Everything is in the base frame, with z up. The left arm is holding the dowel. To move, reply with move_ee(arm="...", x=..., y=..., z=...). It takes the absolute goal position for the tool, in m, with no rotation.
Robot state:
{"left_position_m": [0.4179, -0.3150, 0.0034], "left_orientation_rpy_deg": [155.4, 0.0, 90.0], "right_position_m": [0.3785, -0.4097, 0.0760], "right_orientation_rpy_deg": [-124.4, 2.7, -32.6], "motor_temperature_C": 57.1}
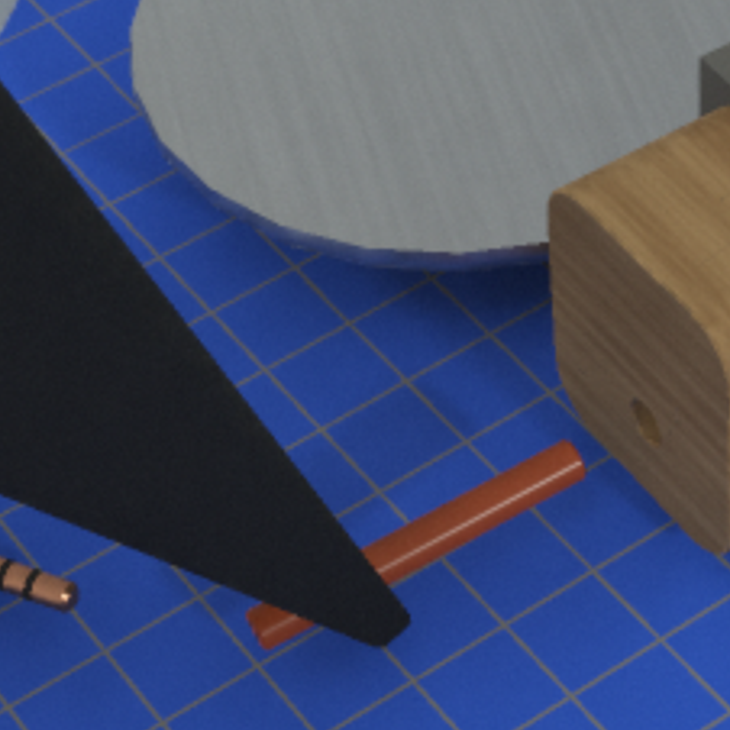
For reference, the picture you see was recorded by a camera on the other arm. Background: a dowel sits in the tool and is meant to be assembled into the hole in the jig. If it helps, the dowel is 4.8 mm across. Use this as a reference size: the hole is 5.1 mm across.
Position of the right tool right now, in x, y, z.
[0.3785, -0.4097, 0.0760]
